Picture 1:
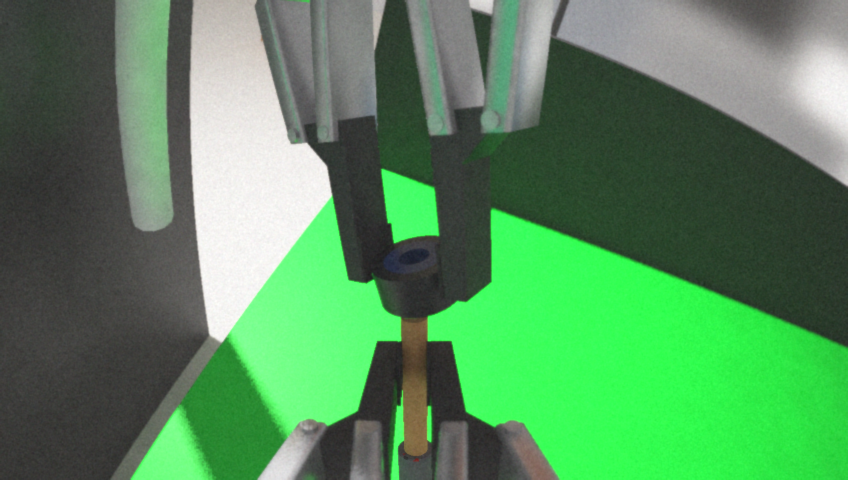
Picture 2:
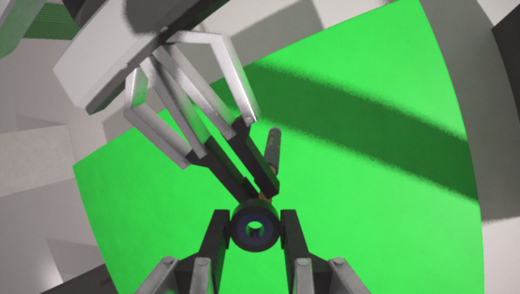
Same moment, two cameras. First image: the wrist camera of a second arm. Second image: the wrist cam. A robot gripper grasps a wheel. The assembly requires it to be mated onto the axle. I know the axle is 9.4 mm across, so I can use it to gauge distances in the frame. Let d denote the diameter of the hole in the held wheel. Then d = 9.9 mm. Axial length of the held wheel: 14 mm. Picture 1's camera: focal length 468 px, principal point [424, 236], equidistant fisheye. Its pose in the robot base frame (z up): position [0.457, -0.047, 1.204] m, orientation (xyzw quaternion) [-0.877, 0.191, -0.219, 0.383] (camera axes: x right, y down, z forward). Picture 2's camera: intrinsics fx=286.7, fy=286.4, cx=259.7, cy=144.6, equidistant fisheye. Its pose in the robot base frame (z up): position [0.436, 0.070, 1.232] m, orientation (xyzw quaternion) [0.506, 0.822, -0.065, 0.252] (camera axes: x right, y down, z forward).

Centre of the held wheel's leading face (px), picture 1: [423, 293]
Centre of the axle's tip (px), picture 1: [414, 316]
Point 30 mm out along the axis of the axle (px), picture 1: [413, 231]
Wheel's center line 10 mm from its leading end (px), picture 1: [416, 267]
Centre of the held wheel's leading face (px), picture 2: [255, 220]
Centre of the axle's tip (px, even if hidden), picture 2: [263, 212]
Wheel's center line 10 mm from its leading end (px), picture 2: [255, 227]
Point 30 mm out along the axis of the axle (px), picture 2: [258, 243]
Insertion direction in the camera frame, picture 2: [0.09, -0.34, 0.94]
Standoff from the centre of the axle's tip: 9.4 mm
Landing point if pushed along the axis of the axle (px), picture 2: [257, 212]
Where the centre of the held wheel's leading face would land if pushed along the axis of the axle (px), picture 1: [423, 319]

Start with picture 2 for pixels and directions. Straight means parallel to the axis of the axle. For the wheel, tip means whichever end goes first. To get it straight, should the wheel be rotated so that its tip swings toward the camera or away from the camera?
Toward the camera

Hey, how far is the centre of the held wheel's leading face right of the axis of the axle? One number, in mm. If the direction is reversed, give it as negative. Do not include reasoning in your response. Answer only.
-3.8

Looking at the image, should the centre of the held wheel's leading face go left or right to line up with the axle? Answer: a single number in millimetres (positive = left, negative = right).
-3.8

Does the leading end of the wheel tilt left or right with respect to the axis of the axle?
Left

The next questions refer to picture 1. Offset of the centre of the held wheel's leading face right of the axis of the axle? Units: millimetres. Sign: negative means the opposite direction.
+3.1
